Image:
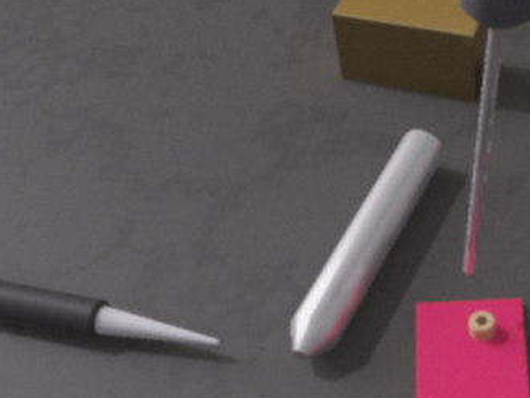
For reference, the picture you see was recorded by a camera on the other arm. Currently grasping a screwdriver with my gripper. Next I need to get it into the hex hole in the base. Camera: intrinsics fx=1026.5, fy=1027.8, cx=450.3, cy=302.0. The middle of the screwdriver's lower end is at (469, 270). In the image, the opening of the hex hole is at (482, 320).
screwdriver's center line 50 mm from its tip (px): (484, 132)
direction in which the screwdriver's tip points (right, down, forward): [-0.06, 0.66, 0.75]
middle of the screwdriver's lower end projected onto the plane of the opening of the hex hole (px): (470, 297)

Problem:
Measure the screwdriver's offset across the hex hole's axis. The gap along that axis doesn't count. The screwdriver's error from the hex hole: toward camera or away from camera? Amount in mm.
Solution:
Away from camera, 8.8 mm.

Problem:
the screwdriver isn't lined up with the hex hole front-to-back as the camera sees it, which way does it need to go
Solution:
forward, toward the camera

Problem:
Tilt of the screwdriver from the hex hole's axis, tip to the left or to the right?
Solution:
left

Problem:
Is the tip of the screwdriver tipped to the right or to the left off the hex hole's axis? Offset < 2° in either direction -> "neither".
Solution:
left

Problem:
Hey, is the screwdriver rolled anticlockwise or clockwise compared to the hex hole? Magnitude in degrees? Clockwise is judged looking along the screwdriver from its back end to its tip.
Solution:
Can't tell exactly from this view: somewhere between 15.0° clockwise and 26.0° anticlockwise. I'd look again from closer, or from another side.

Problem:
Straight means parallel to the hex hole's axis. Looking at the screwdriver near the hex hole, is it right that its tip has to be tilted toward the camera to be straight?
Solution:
No

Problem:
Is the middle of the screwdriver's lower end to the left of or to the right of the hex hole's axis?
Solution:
left
